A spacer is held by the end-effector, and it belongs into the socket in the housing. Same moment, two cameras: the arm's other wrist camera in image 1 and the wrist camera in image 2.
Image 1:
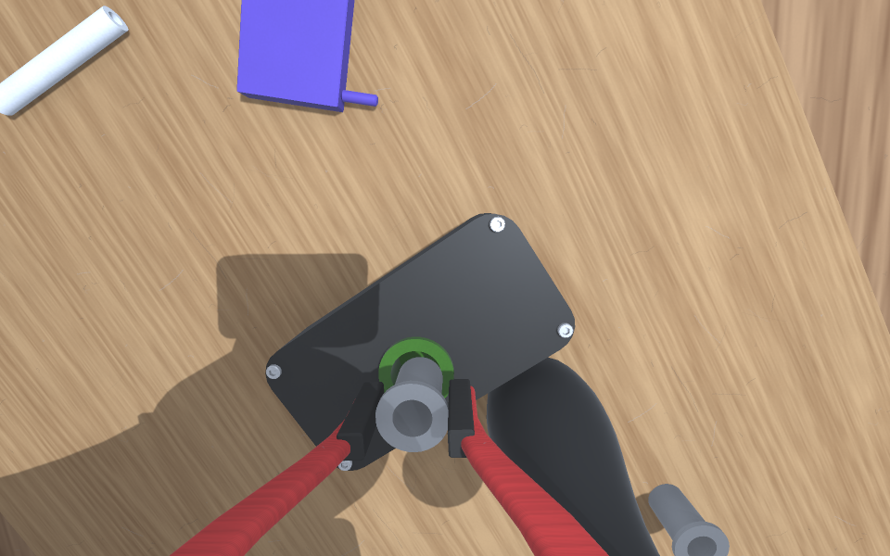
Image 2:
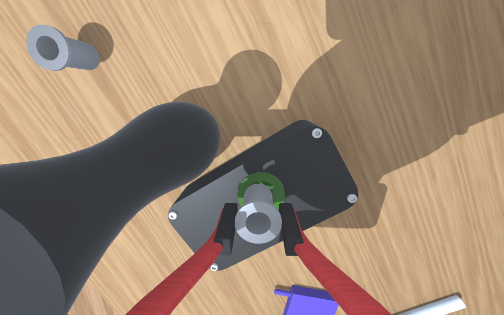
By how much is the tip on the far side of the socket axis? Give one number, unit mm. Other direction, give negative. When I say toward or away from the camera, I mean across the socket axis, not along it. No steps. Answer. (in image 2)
0
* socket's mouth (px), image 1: [416, 375]
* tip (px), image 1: [420, 378]
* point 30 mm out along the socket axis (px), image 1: [405, 421]
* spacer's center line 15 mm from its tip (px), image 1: [416, 399]
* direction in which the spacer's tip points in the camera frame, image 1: [0.03, -0.17, 0.98]
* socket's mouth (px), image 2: [261, 195]
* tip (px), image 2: [258, 196]
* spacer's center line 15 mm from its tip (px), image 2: [258, 210]
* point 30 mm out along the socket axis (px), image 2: [262, 226]
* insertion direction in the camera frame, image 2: [0.03, -0.28, 0.96]
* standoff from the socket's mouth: 2 mm
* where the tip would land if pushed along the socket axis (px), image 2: [258, 195]
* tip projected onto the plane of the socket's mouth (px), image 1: [420, 375]
